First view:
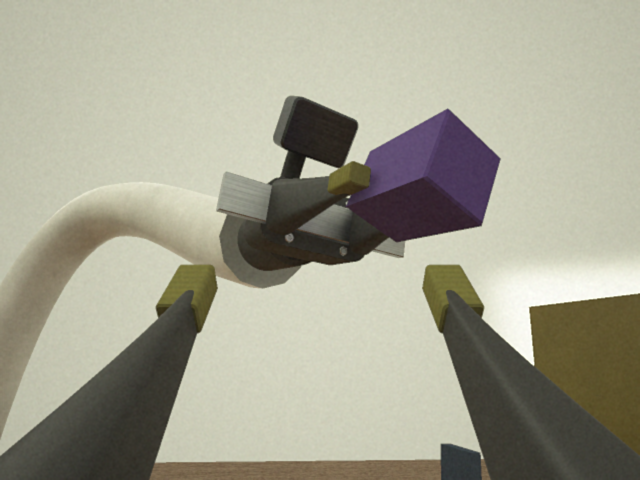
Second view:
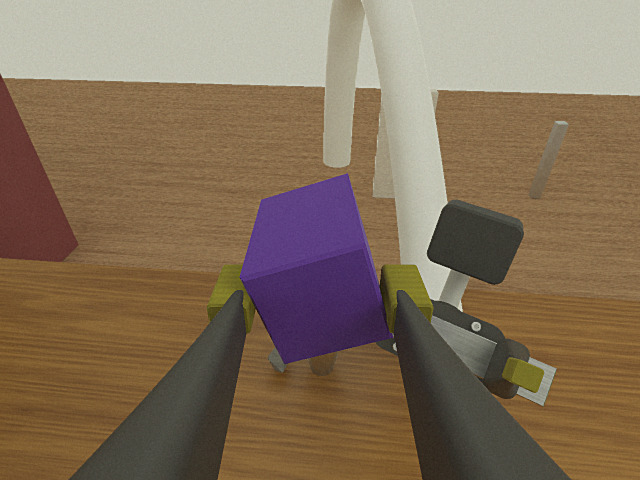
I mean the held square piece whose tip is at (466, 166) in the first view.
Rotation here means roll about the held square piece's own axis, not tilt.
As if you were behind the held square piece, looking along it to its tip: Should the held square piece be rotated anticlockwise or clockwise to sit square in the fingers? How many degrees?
clockwise, 17°
